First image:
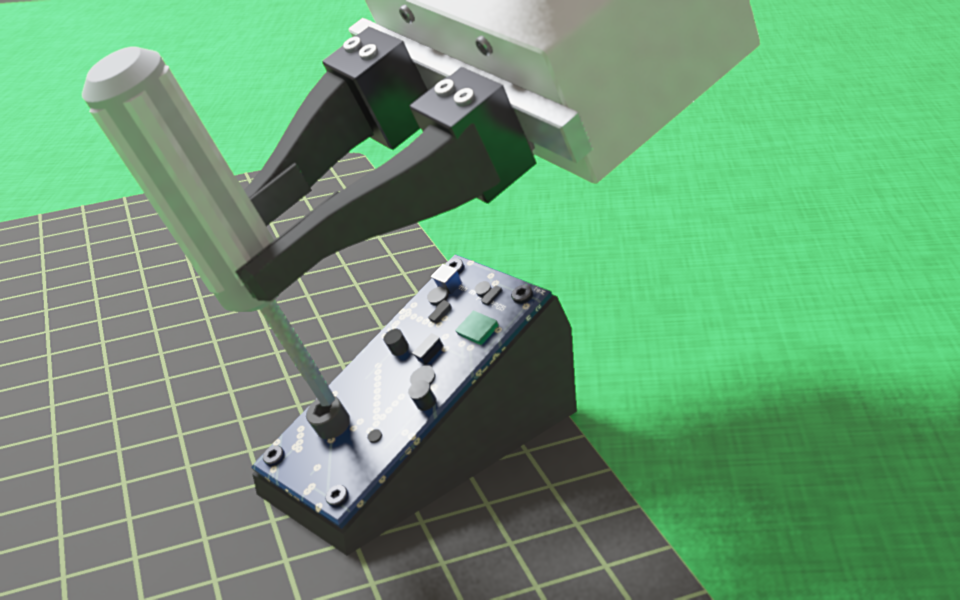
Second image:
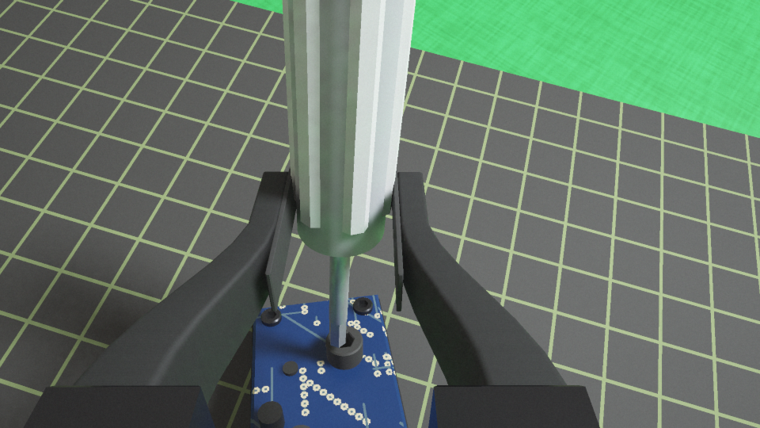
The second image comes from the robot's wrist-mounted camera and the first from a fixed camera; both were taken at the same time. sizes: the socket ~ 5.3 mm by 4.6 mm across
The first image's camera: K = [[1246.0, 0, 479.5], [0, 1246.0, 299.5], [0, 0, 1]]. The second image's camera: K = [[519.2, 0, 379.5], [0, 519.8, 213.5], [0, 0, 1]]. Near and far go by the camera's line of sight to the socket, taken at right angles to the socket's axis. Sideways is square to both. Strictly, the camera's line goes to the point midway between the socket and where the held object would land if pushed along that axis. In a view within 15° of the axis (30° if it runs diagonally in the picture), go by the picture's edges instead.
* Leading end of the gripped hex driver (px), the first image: (328, 400)
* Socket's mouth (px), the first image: (322, 408)
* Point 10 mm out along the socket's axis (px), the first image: (305, 385)
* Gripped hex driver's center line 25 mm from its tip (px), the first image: (285, 333)
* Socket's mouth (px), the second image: (344, 339)
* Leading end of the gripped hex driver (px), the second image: (337, 341)
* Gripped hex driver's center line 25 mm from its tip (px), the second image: (339, 278)
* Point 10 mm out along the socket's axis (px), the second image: (342, 315)
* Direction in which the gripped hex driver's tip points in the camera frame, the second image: [-0.07, 0.75, 0.65]
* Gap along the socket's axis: 2.3 mm
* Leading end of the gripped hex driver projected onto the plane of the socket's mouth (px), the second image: (337, 346)
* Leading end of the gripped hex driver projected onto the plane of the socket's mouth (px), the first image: (332, 406)
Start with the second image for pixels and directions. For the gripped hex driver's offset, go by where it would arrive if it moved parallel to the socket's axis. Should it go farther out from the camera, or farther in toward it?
Farther out from the camera, 2.1 mm.
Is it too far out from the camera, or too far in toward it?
Too far in toward the camera, 2.1 mm.
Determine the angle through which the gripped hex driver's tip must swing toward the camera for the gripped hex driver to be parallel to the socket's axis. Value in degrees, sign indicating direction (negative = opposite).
2.6
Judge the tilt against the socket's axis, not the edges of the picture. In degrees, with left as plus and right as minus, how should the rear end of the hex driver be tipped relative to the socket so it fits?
+3.3°
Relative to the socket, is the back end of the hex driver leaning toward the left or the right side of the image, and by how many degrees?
Toward the right side, 3.3 degrees
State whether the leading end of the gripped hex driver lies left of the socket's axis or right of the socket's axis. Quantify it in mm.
1.9 mm left
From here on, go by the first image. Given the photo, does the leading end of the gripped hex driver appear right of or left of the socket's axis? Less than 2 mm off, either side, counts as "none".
Right
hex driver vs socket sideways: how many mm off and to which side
2.5 mm, right
